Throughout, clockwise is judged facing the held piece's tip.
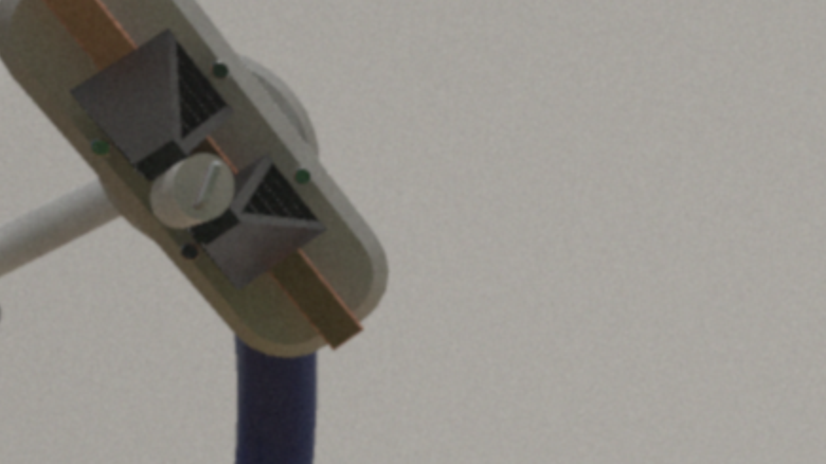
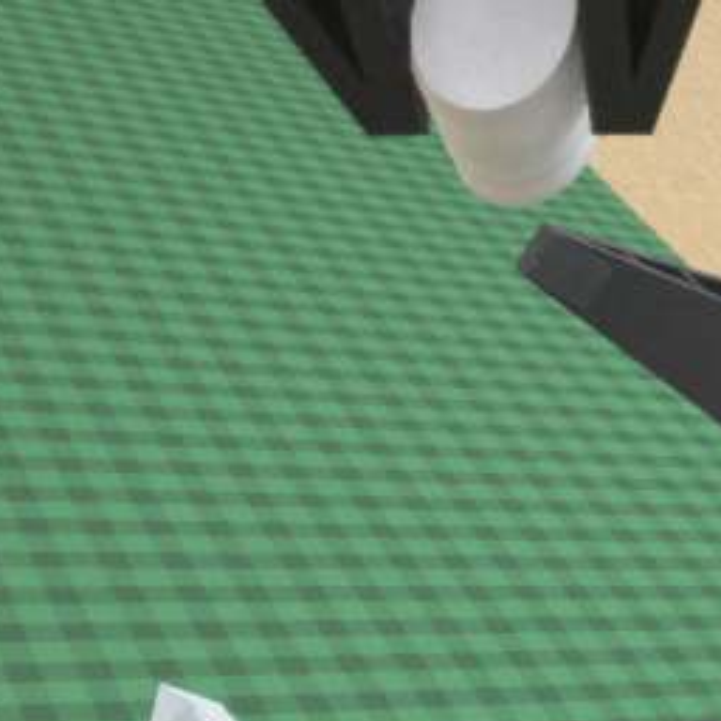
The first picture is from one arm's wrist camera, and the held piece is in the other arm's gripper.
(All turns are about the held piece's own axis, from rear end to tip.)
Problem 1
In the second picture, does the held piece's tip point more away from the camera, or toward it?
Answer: Away
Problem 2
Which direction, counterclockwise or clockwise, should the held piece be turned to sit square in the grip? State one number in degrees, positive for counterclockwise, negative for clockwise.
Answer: -31
